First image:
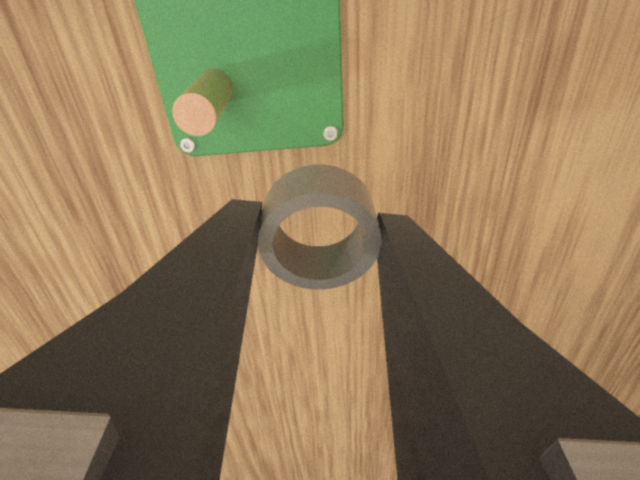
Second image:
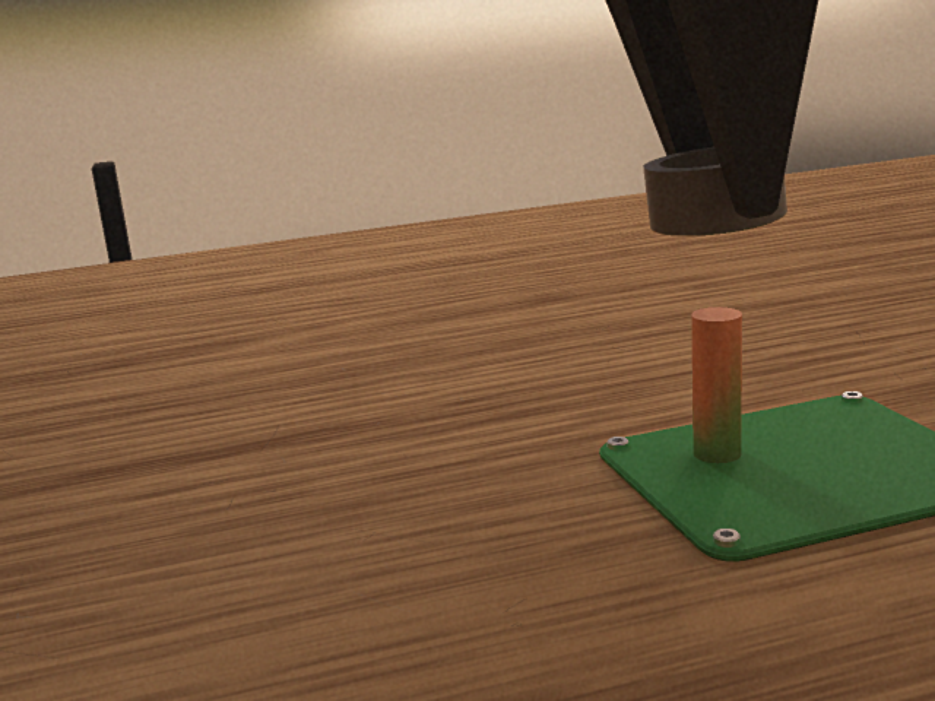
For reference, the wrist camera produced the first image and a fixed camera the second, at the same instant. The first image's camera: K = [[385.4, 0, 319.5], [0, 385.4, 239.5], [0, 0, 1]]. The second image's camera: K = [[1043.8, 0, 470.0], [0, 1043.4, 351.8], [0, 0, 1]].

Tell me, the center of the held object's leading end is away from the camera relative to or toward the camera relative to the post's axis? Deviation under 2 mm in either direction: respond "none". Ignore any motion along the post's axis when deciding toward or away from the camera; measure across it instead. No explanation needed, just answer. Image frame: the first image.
Away
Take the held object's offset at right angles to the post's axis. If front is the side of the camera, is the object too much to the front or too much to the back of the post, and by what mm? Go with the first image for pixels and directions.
Too much to the back, 4.3 mm.
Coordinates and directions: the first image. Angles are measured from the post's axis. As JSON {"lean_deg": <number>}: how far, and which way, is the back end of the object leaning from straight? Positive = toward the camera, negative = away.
{"lean_deg": -4.9}
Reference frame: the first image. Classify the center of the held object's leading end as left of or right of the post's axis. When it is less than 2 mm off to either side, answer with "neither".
Right
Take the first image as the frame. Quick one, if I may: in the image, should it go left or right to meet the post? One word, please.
left
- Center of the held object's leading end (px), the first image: [318, 213]
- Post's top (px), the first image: [194, 115]
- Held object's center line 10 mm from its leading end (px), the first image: [319, 239]
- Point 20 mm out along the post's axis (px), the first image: [176, 138]
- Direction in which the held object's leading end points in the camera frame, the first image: [-0.02, -0.62, 0.79]
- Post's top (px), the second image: [716, 314]
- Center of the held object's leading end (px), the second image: [717, 219]
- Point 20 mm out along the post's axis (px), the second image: [716, 232]
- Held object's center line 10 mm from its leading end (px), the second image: [712, 169]
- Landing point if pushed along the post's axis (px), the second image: [718, 365]
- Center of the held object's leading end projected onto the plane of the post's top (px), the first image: [313, 164]
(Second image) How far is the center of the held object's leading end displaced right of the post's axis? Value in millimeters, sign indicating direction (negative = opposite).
0.3
